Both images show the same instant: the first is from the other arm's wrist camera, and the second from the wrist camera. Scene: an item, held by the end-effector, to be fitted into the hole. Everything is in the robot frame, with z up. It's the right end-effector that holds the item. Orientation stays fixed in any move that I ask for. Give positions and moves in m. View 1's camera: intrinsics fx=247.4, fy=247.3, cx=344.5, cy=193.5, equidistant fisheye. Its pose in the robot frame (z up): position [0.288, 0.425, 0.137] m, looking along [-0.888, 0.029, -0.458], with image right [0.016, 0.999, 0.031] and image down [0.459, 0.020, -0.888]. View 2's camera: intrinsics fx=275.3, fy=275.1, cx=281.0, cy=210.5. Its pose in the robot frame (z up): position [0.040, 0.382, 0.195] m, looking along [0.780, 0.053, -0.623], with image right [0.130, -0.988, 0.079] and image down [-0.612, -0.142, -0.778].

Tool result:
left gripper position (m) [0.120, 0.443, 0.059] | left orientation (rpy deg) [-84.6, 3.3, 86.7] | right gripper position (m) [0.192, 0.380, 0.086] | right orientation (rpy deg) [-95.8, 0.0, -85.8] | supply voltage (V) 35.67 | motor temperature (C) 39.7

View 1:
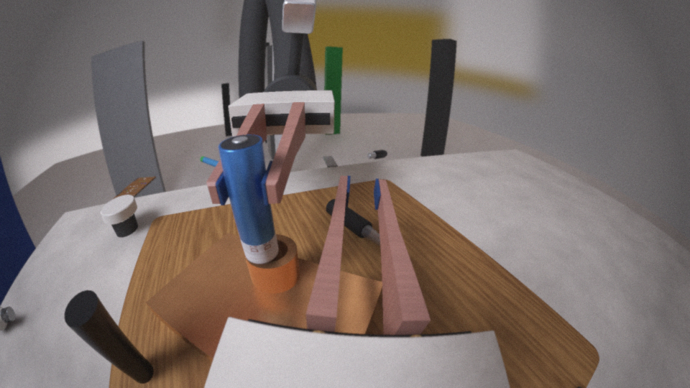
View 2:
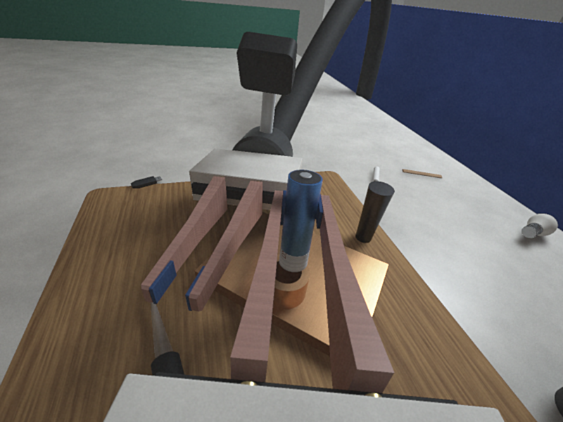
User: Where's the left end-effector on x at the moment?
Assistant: 0.120 m
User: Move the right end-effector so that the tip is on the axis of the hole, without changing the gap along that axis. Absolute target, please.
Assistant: [0.186, 0.384, 0.086]
